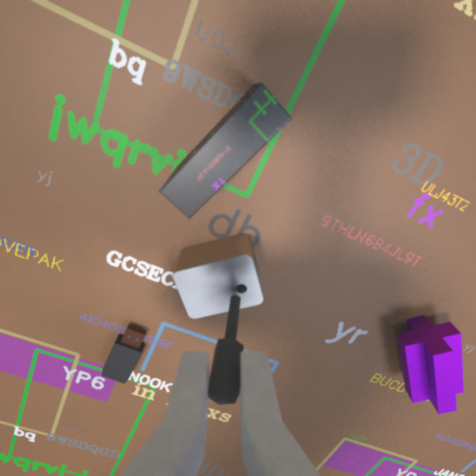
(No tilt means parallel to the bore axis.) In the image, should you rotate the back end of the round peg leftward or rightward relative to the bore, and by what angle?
Rightward, 6°

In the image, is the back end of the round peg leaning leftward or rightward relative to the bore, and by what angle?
Leftward, 6°

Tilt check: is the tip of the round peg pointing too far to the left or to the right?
right

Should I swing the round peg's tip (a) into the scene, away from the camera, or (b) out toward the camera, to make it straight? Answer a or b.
a

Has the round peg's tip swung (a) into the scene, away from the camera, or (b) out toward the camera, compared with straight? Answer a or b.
b

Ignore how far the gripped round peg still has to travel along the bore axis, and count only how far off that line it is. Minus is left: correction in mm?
3.0 mm

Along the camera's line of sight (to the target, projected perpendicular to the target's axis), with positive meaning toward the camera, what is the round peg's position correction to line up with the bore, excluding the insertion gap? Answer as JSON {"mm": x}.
{"mm": 2.7}

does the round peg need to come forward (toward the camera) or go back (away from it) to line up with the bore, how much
forward, 2.7 mm

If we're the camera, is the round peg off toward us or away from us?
away from us
